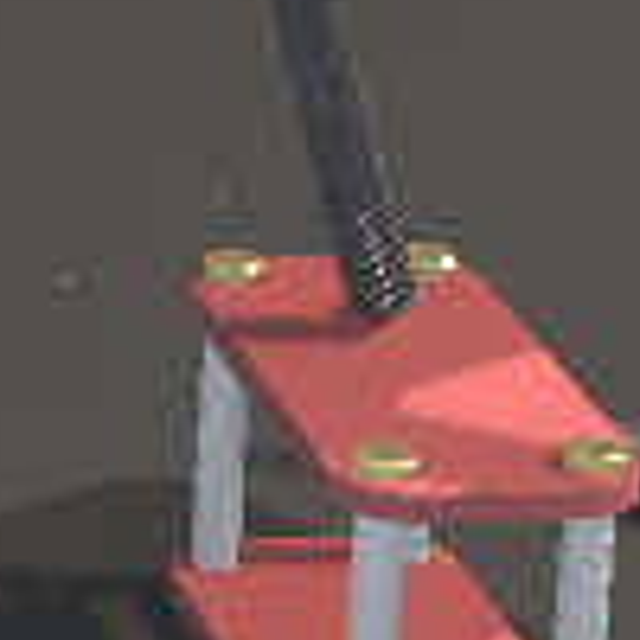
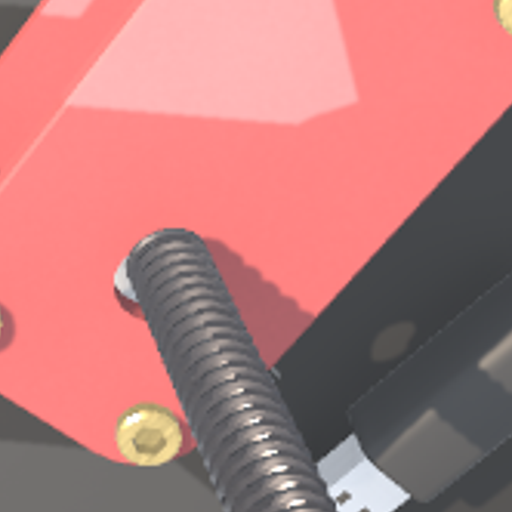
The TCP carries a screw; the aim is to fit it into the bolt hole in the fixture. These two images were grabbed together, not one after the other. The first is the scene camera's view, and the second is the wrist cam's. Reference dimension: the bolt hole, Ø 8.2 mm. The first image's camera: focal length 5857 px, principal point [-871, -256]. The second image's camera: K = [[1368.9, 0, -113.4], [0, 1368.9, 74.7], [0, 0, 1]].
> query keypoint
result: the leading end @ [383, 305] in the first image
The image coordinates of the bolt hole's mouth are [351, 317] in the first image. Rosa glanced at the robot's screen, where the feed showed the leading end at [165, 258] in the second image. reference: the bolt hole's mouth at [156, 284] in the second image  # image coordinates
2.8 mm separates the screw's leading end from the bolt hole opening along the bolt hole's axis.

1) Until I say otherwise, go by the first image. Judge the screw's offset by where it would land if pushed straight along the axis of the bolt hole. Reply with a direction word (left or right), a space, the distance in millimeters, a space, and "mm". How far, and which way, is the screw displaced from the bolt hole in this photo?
right 3.2 mm
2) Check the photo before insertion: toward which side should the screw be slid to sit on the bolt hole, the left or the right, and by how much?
The left, 3.2 mm
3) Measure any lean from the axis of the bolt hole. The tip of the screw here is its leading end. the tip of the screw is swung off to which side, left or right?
right
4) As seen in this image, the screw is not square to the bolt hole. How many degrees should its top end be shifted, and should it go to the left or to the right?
16 degrees, to the right
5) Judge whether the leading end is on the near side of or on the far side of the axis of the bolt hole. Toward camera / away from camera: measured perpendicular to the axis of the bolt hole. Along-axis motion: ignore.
Near side
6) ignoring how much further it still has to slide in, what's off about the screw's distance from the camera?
it's too close
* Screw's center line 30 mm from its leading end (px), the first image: [320, 45]
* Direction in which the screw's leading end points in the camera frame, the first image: [0.27, 0.94, 0.23]
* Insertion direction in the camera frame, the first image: [-0.01, 0.96, 0.28]
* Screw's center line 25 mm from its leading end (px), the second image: [258, 464]
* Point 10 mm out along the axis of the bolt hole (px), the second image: [169, 338]
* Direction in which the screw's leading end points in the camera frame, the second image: [-0.12, -0.52, 0.84]
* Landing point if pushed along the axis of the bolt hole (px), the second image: [162, 244]
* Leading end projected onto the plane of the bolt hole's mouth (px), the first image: [381, 329]
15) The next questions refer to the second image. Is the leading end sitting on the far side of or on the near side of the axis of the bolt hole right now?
Near side
